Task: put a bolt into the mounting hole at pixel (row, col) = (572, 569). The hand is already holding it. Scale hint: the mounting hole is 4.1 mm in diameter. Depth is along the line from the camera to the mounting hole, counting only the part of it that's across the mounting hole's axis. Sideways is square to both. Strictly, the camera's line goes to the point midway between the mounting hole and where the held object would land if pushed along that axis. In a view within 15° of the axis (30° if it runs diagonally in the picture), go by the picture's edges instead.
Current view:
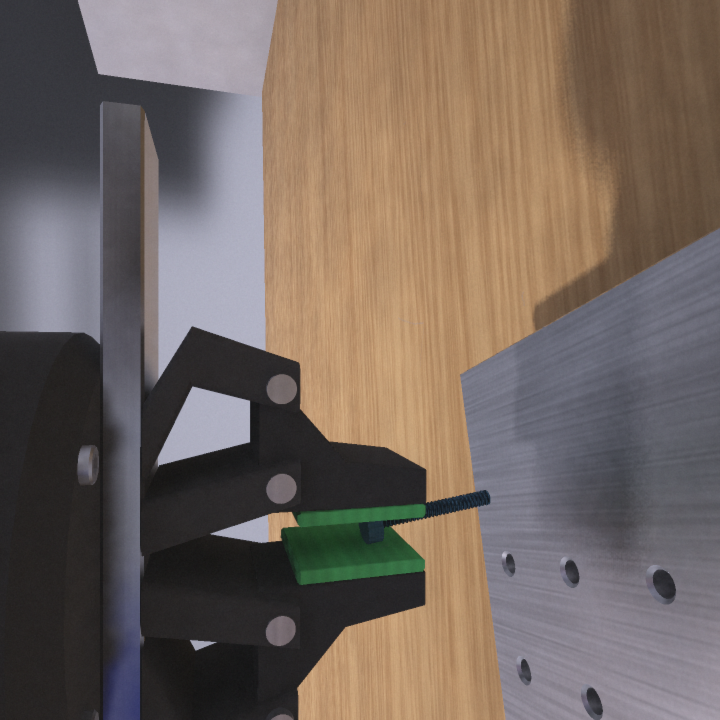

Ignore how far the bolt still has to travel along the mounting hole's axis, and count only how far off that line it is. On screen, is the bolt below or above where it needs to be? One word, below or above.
above
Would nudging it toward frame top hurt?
Yes
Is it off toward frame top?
Yes
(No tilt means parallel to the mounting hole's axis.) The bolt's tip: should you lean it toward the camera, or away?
away
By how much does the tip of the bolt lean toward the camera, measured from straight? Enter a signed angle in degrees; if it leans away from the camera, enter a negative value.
2.8°
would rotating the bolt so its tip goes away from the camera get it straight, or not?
yes
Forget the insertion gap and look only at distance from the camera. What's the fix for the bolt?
Move it toward the camera.
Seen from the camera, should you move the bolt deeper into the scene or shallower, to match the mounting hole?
Shallower
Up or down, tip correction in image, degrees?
Down 6.7°
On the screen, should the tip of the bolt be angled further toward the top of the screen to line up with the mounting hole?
No
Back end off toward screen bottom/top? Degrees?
Toward screen bottom, 6.7°
